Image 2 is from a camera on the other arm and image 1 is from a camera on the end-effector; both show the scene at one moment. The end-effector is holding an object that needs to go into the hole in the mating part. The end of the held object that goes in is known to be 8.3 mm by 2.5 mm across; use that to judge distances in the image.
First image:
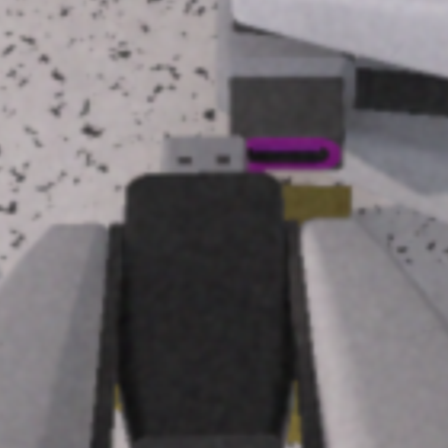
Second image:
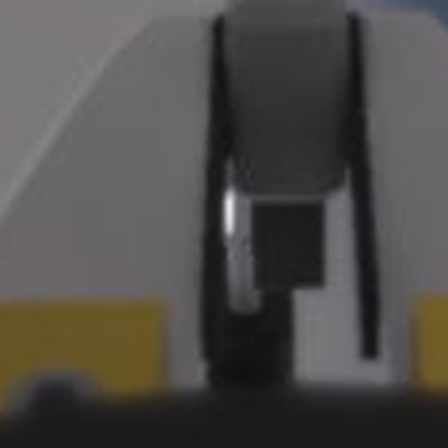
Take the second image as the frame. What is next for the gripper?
Move the object 3.6 mm right and 8.2 mm toward the camera. Then push it straight in.
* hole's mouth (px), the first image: (286, 154)
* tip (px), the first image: (203, 143)
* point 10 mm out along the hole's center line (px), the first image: (288, 234)
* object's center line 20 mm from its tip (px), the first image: (205, 315)
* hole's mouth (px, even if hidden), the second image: (289, 249)
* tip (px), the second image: (243, 213)
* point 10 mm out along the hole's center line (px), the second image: (290, 359)
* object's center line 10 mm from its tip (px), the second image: (245, 319)
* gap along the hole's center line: 1.8 mm
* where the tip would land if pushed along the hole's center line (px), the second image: (243, 194)
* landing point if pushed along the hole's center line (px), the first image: (204, 129)

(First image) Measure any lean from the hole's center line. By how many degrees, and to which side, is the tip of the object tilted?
1.8° to the left

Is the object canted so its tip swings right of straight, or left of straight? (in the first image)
Left

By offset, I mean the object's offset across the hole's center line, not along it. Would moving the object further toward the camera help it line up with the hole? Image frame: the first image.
No
